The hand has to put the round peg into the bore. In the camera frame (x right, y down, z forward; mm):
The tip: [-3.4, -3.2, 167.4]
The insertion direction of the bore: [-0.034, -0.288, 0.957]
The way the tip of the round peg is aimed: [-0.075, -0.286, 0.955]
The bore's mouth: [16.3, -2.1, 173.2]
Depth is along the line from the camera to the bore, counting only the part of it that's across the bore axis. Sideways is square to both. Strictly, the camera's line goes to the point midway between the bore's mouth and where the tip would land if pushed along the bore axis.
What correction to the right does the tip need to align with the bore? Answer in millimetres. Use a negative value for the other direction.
18

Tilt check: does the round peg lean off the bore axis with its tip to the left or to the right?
Left

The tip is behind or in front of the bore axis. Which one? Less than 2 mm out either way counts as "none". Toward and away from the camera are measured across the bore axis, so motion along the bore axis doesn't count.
In front
